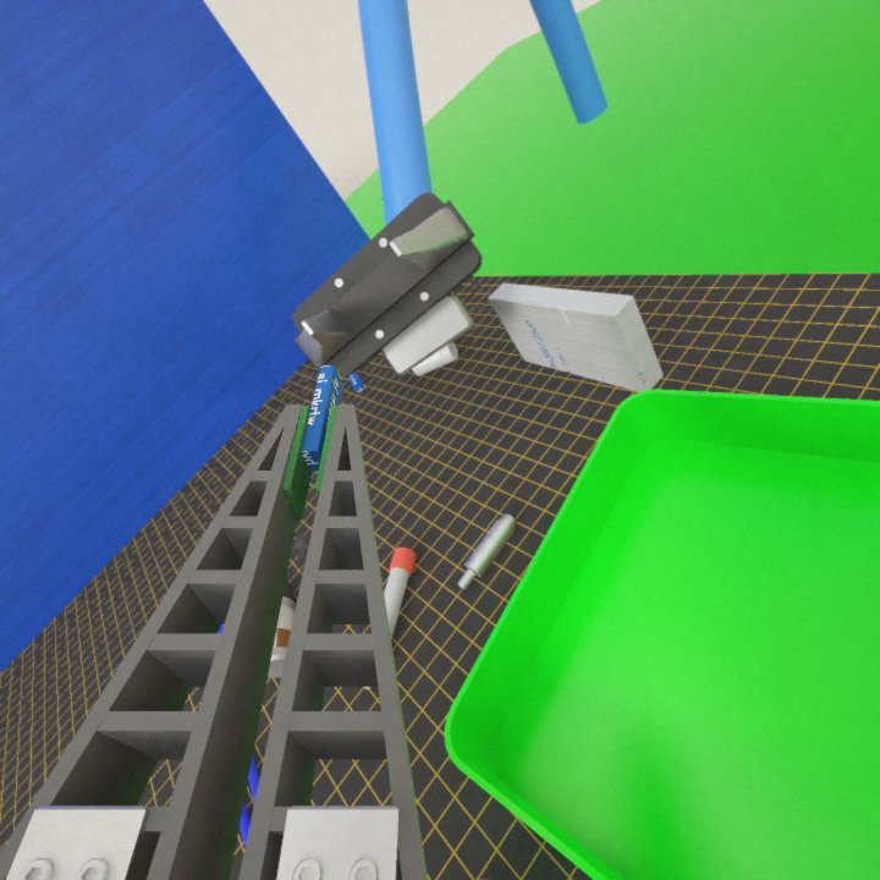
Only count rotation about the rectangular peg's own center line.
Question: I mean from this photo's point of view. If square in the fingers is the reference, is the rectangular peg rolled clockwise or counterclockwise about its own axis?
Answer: Counterclockwise

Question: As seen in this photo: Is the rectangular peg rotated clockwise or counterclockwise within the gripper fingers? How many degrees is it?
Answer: Counterclockwise, 9.2 degrees

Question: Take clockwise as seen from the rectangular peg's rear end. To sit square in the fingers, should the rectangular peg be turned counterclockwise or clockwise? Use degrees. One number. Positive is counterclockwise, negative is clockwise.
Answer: -9.2

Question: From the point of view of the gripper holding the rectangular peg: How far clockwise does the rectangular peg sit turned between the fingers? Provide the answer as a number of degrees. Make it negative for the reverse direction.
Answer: -9.2

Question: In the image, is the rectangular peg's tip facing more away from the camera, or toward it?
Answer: Away
